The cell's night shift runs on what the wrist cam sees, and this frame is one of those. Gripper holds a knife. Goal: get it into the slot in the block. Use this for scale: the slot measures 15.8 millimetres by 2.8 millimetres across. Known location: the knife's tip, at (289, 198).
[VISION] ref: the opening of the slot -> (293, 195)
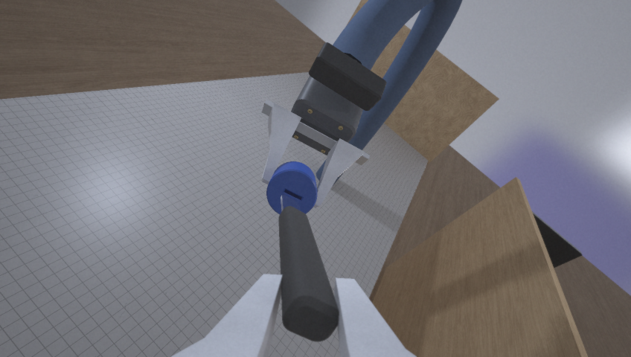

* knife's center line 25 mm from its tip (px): (291, 208)
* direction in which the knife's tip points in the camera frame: [-0.14, -0.20, 0.97]
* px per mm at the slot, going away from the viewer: 1.1
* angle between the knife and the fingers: 9.7°
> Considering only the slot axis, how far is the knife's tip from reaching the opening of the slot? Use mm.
Hard to tell from this far: about 5 to 28 mm. A closer look would settle it.
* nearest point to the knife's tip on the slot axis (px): (292, 202)
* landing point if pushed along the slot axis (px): (290, 191)
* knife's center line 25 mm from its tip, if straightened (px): (287, 210)
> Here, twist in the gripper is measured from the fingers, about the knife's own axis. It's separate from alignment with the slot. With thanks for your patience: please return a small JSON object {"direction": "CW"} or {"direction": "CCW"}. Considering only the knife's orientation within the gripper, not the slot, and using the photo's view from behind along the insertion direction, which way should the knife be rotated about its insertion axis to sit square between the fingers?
{"direction": "CCW"}
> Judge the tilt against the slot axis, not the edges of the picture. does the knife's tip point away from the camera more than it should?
yes
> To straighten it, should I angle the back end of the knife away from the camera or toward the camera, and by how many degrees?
Away from the camera, 4.1 degrees
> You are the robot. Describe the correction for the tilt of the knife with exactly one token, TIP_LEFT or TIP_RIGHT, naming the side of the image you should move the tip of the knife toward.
TIP_RIGHT
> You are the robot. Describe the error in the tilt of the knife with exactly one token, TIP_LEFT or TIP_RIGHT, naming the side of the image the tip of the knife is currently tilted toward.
TIP_LEFT
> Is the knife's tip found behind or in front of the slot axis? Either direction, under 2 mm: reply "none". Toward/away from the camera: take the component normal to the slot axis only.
in front
